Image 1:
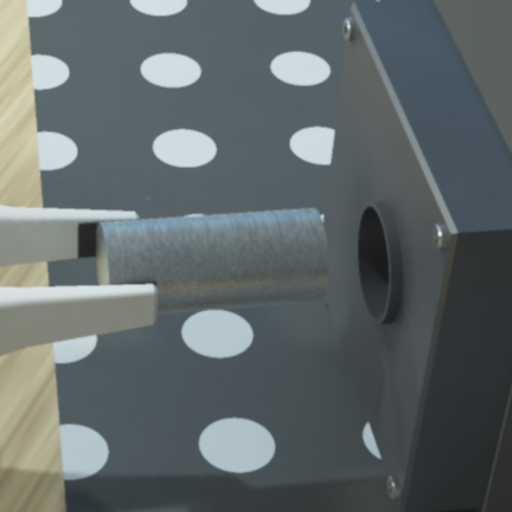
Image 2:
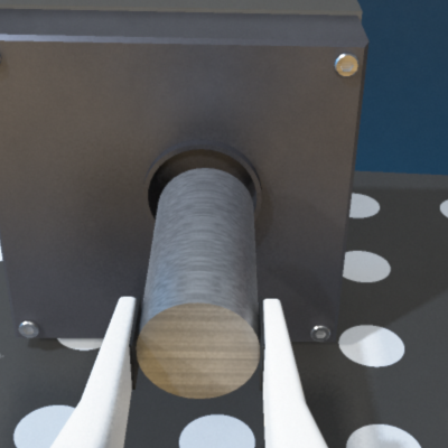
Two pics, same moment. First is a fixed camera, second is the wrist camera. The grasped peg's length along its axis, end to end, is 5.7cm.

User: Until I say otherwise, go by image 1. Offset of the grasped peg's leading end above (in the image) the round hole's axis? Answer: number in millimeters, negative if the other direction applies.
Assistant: 3
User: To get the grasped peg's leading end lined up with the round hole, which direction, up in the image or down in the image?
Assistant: Down
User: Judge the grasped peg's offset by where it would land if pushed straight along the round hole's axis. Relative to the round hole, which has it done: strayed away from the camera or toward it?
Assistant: toward
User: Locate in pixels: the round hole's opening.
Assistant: [373, 263]
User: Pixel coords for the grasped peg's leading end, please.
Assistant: [316, 254]
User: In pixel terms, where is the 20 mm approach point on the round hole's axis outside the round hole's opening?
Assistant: [300, 268]
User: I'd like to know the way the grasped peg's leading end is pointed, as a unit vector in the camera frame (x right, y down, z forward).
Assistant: [0.98, -0.08, 0.18]
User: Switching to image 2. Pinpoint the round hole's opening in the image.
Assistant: [202, 198]
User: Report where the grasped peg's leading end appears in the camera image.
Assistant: [205, 210]
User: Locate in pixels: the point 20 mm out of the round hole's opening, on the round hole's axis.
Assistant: [199, 236]
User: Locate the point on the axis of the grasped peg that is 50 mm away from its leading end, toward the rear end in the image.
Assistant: [199, 331]
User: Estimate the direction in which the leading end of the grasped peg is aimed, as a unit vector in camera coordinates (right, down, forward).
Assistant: [-0.01, -0.54, 0.84]
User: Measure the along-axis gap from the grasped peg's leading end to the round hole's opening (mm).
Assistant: 16 mm
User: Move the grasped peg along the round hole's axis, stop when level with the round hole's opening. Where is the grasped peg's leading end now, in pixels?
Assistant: [207, 181]
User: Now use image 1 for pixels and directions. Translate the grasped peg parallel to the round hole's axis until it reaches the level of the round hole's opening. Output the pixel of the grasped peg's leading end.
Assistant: [376, 250]
